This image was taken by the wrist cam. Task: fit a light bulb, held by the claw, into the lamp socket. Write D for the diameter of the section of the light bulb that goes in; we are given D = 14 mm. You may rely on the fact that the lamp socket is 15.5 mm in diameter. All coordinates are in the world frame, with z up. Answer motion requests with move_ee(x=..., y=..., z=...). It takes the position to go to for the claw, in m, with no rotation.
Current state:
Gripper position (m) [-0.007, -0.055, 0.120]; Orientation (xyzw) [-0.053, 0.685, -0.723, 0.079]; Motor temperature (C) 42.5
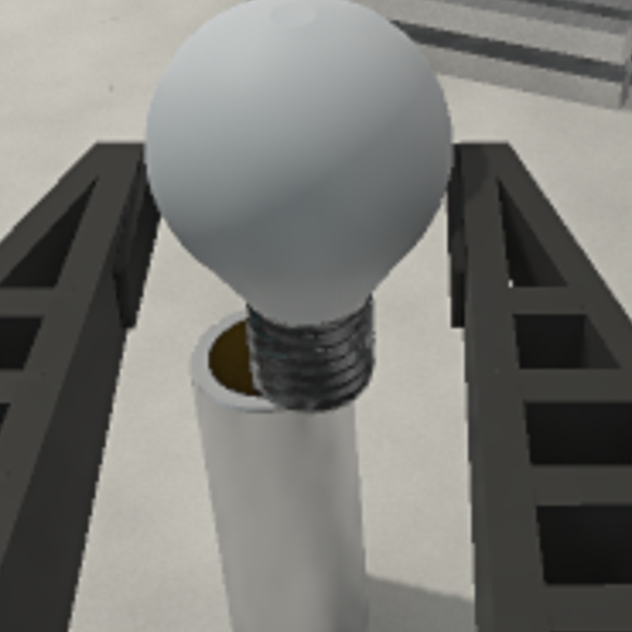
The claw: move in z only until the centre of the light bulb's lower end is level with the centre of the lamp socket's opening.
move_ee(x=-0.007, y=-0.055, z=0.111)
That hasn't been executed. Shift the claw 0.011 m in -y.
move_ee(x=-0.007, y=-0.066, z=0.120)
